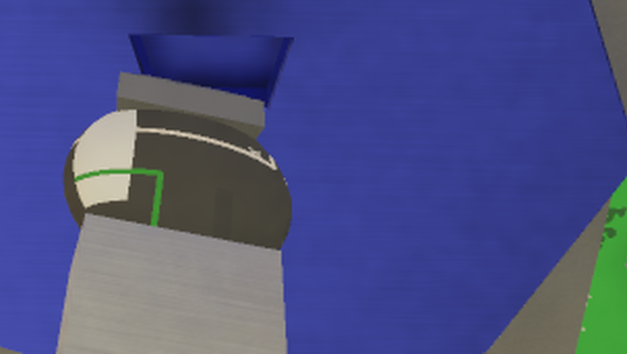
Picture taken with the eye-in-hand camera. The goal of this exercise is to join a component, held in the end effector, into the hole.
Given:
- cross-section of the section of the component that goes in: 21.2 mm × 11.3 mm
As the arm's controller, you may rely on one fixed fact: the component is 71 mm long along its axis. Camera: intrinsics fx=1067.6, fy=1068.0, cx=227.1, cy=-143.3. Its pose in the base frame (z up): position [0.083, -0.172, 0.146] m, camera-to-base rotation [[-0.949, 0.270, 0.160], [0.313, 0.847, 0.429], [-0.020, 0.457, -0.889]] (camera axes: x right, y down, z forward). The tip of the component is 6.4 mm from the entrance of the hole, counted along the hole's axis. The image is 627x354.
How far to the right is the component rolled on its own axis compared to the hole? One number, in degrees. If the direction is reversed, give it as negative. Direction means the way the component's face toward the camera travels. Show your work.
Across its tip, its midline runs from [146, 92] to [222, 108]
Matched to the hole, that would run from [145, 100] to [223, 100]
So it's rolled about 14° to the right
=> 14
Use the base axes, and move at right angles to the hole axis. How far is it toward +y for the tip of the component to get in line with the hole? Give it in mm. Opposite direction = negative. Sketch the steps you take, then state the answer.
Move to the right ≈ 3.8 mm, along [-0.93, 0.38, 0.00]
Move further from the camera ≈ -0.2 mm, along [0.38, 0.93, 0.00]
y: 3.8 × 0.38 + -0.2 × 0.93 = 1.3 mm
=> 1.3
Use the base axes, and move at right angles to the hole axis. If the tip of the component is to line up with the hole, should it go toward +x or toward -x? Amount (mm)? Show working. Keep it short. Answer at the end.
Move to the right ≈ 3.8 mm, along [-0.93, 0.38, 0.00]
Move further from the camera ≈ -0.2 mm, along [0.38, 0.93, 0.00]
x: 3.8 × -0.93 + -0.2 × 0.38 = -3.6 mm
=> -x, 3.6 mm
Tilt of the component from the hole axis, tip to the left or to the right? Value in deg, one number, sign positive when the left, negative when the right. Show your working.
Tip at [184, 100]
30 mm back along its center line: [175, 258]
If it were straight, that would be at [170, 260]
The difference has a component of 4.3 px to the right
At about 8.09 px/mm, that's 4.3 / 8.09 = 0.5 mm
Its back end leans asin(0.5 / 30) = 1° that way, so its tip points to the left
=> 1
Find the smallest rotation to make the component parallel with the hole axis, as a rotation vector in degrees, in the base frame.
[0, 1, 0]
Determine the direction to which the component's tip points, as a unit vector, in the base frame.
[0.02, 0.01, -1.00]
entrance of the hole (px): [211, 73]
